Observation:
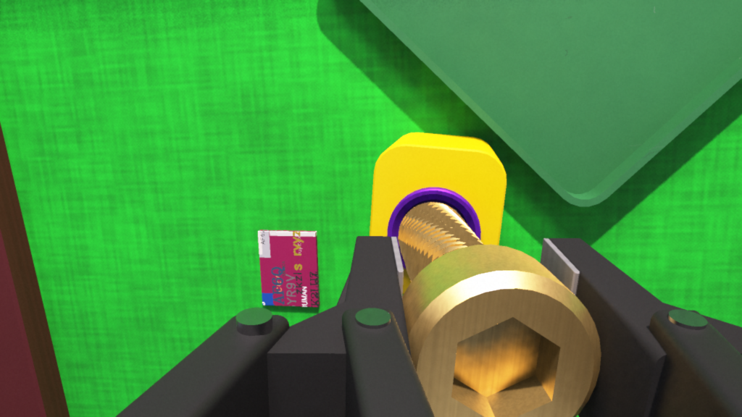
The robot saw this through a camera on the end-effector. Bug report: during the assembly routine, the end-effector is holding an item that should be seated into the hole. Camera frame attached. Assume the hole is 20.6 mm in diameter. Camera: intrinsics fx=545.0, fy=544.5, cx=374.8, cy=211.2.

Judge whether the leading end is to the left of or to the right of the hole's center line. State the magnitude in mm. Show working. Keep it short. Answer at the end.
Leading end at (431, 233), hole at (433, 235)
Gap along the axis ≈ 1.8 mm
Pushed straight in, it lands at (431, 232)
Its miss has a component of 2.1 px to the left
Scale that way ≈ 3.42 px/mm
Offset = 2.1 / 3.42 = 0.6 mm
=> 0.6 mm left

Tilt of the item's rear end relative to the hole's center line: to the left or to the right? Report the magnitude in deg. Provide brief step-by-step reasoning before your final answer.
Leading end at (431, 233)
50 mm back along its center line: (466, 299)
If it were straight, that would be at (420, 295)
The difference has a component of 45.9 px to the right
At about 4.99 px/mm, that's 45.9 / 4.99 = 9.2 mm
Its rear end leans asin(9.2 / 50) = 11° that way, so its leading end points to the left
=> 11° right

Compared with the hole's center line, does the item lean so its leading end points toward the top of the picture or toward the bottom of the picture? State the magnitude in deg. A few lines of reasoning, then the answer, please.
Leading end at (431, 233)
50 mm back along its center line: (466, 299)
If it were straight, that would be at (420, 295)
The difference has a component of 2.9 px toward the bottom of the picture
At about 4.67 px/mm, that's 2.9 / 4.67 = 0.6 mm
Its rear end leans asin(0.6 / 50) = 1° that way, so its leading end points toward the top of the picture
=> 1° up
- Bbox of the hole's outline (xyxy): [398, 200, 468, 268]
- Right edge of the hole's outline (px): (468, 236)
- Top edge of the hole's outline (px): (434, 200)
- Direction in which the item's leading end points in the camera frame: [-0.04, -0.23, 0.97]
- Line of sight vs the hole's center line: 15°
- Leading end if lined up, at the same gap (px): (433, 236)
